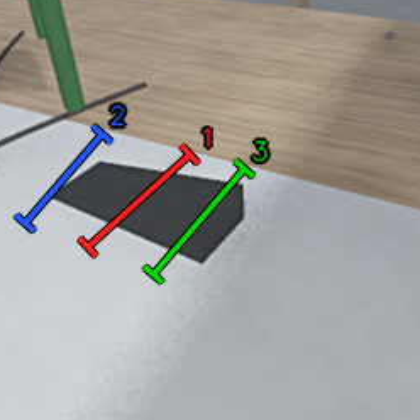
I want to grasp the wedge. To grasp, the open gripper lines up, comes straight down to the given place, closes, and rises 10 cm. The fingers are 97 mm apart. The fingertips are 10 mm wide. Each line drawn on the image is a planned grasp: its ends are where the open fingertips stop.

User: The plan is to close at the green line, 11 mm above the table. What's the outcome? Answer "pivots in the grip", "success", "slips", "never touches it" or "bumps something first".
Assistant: success
